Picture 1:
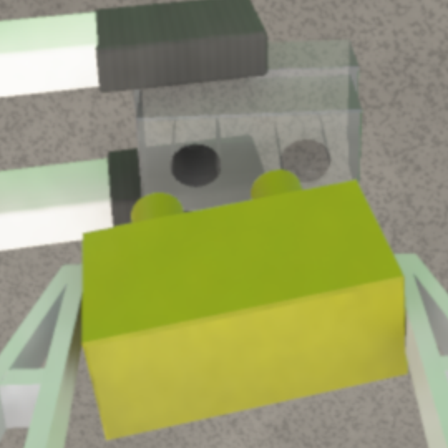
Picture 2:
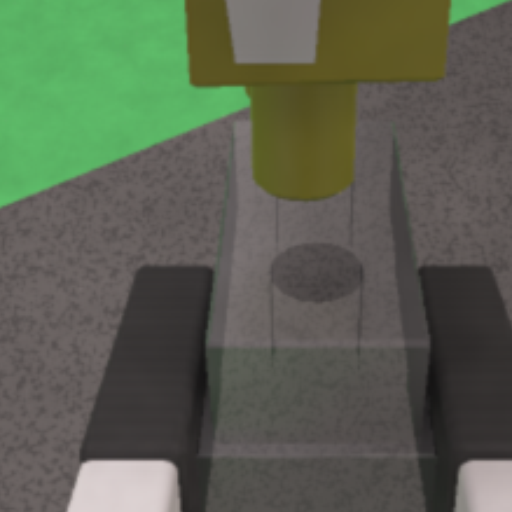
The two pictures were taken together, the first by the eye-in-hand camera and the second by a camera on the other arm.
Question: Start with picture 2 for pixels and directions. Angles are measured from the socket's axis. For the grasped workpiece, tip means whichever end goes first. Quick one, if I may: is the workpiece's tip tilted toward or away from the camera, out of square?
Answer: Toward
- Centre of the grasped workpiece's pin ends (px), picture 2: x=294, y=134
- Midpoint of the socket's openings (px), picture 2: x=315, y=212
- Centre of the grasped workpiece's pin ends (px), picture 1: x=216, y=200
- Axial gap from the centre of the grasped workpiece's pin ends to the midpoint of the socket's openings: 12.6 mm
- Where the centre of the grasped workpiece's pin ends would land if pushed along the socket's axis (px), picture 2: x=294, y=248
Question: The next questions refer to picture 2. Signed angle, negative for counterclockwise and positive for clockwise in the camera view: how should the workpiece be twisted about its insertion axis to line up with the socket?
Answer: 5°
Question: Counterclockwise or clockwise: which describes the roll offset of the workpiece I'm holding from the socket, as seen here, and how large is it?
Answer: Counterclockwise, 5°.
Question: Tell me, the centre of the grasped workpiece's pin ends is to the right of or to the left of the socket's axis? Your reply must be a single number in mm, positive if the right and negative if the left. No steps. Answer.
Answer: -2.0
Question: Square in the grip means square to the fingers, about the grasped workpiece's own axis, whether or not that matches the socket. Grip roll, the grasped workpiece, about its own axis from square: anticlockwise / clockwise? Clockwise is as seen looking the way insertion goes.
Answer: Anticlockwise
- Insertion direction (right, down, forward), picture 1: [-0.03, -0.39, 0.92]
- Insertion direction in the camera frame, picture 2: [0.00, 0.81, 0.58]
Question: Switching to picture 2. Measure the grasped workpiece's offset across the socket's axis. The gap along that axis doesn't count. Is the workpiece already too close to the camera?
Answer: Yes
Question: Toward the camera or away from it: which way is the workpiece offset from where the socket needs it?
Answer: Toward
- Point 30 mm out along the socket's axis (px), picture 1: x=261, y=287
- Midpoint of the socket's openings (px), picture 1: x=250, y=163
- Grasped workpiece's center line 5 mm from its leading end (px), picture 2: x=294, y=80
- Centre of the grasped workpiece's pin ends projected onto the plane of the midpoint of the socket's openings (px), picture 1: x=215, y=154
